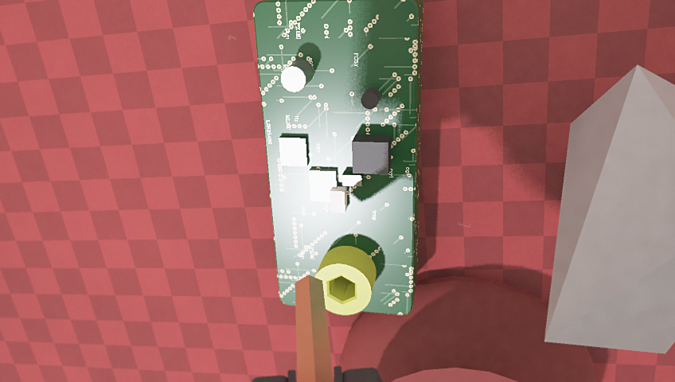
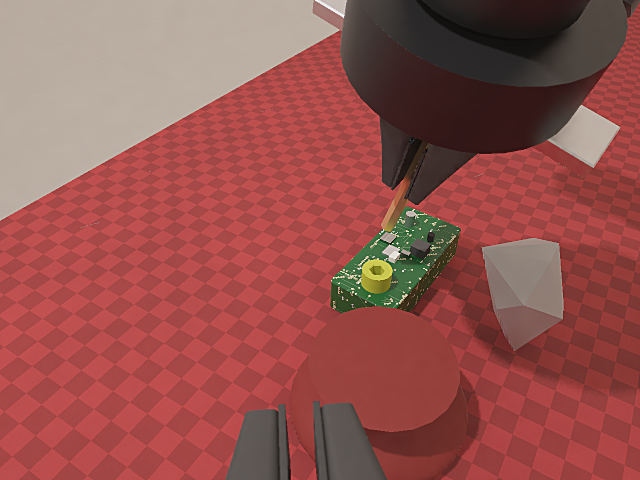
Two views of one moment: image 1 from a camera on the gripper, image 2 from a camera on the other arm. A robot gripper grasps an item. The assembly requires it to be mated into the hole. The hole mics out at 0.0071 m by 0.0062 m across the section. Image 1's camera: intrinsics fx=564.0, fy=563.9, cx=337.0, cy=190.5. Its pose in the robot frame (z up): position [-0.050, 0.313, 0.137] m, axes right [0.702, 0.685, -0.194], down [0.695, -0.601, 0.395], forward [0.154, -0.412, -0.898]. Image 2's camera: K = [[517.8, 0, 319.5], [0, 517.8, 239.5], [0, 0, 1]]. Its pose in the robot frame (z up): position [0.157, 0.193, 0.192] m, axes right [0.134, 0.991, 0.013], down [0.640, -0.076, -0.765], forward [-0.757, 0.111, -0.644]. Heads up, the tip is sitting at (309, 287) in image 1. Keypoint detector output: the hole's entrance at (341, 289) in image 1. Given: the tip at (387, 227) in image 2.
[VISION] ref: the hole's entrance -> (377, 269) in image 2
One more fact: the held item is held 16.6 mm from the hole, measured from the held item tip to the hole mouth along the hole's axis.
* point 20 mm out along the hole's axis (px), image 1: (323, 344)
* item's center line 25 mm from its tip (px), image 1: (314, 372)
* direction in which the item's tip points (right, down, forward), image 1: [-0.08, -0.39, 0.92]
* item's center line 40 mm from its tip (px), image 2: (419, 163)
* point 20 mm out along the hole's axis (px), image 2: (381, 236)
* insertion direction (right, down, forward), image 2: [-0.01, 0.76, 0.64]
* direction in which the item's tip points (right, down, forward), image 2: [-0.24, 0.63, 0.74]
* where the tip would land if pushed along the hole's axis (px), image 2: (383, 254)
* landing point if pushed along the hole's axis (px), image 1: (326, 247)
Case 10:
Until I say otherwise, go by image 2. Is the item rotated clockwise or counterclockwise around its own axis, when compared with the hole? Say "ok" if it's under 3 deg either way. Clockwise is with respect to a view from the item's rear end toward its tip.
ok
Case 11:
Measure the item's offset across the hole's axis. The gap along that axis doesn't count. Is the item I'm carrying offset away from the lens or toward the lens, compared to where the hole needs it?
It's offset away from the lens.
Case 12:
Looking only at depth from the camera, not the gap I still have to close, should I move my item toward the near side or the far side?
Toward the near side.
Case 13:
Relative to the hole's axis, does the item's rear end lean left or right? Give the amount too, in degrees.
right, 14.3 deg
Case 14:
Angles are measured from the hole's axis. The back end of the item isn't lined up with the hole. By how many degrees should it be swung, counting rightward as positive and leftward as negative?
-14.3°
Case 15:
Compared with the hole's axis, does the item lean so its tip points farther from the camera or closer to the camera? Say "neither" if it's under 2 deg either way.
farther
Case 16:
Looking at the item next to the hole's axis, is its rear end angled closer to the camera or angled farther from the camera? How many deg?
closer, 7.0 deg
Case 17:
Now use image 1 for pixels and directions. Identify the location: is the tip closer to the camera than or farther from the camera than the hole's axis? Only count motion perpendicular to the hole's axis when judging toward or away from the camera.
closer
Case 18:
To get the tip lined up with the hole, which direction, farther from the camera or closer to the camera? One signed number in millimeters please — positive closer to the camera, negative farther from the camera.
-9.4
